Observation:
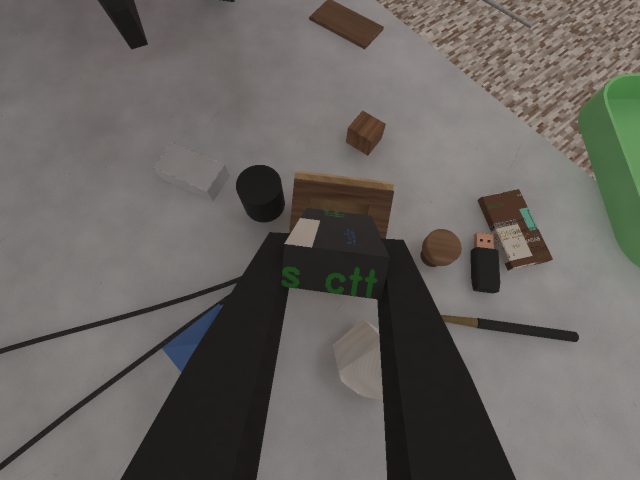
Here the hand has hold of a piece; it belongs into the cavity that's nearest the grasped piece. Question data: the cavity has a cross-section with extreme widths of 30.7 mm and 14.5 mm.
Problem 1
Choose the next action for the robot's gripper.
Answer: It's lined up and straight, so guide it straight in.

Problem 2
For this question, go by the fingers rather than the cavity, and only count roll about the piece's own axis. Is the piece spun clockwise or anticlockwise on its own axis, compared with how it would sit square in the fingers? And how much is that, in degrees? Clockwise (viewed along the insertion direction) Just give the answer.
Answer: Clockwise, 4.1°

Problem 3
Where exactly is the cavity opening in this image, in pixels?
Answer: (337, 214)

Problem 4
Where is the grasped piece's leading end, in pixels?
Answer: (337, 225)

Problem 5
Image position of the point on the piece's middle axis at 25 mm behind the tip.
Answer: (336, 240)

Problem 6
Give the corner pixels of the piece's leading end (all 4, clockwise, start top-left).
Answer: (306, 207), (371, 215), (367, 243), (303, 235)

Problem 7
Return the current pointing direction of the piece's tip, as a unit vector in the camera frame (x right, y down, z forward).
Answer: [0.06, -0.26, 0.96]

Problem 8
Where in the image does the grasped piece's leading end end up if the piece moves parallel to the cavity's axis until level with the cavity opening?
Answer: (337, 214)

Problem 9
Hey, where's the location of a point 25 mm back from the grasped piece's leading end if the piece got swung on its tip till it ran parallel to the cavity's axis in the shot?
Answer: (336, 240)
